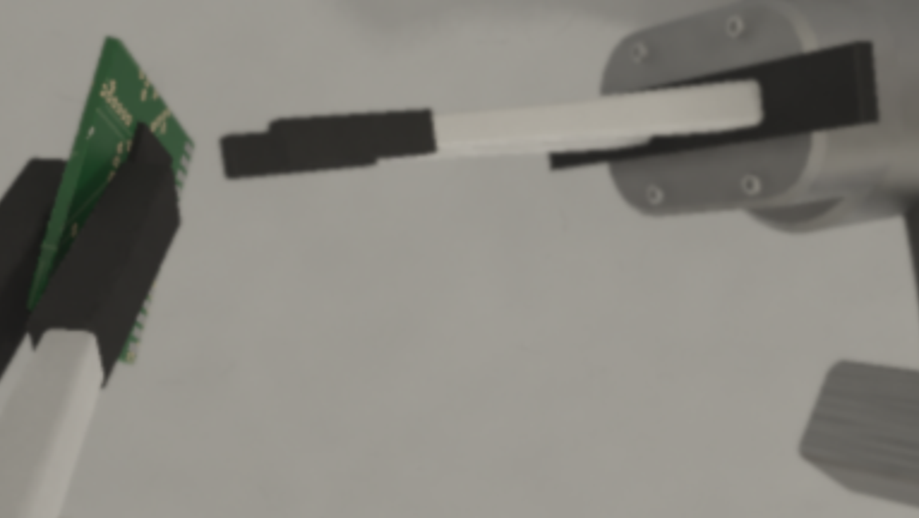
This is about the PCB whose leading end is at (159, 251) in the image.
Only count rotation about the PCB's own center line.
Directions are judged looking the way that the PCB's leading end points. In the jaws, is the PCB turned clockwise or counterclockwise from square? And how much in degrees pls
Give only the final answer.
9° clockwise
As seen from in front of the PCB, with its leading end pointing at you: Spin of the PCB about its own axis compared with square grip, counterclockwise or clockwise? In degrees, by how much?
9° counterclockwise
